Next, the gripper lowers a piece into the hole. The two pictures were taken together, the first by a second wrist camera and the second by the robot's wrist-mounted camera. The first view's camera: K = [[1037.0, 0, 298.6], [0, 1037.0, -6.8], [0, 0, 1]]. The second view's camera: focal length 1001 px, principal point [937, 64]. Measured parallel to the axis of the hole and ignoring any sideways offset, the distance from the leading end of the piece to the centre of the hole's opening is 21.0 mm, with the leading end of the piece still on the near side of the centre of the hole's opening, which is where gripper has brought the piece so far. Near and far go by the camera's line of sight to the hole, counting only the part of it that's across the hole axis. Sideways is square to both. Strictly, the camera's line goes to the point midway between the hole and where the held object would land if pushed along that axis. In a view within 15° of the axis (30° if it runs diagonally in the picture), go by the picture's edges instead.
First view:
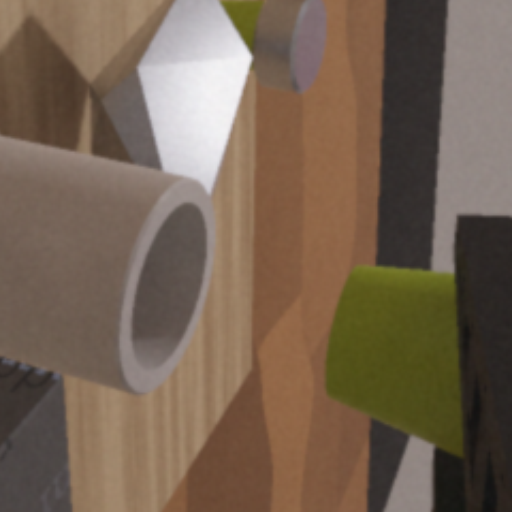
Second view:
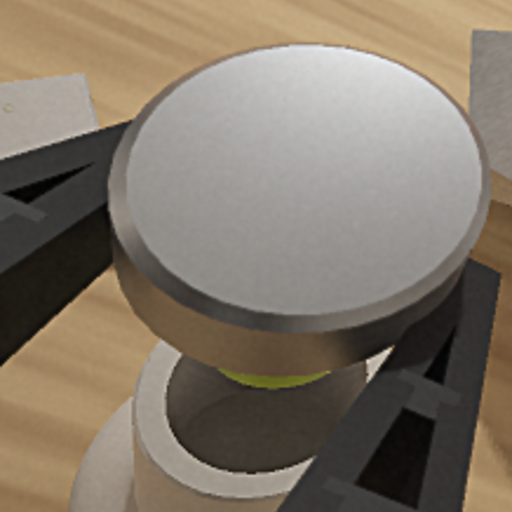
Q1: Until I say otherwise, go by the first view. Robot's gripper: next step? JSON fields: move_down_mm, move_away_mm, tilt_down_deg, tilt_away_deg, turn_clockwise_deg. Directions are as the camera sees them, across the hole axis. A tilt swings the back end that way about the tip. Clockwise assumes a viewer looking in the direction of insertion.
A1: {"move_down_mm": -0.2, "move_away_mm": 0.2, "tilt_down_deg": 0, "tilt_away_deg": 0, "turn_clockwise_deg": 0}

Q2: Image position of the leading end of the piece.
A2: [346, 331]

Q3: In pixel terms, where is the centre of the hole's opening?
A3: [171, 285]

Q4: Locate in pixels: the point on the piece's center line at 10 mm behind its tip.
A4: [437, 354]

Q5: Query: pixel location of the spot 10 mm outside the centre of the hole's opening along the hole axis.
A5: [252, 305]

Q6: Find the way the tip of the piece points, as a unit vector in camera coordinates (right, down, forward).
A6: [-0.94, -0.14, 0.32]

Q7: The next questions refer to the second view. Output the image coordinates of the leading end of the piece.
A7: [286, 317]

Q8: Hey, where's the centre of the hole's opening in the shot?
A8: [271, 385]

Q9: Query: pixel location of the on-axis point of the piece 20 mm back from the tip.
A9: [306, 228]

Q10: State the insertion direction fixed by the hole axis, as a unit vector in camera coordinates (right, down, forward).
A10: [-0.52, 0.54, 0.66]

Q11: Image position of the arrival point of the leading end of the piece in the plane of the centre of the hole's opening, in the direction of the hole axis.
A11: [270, 387]

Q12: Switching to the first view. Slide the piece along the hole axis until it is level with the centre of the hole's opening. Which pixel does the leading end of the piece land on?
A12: [170, 286]
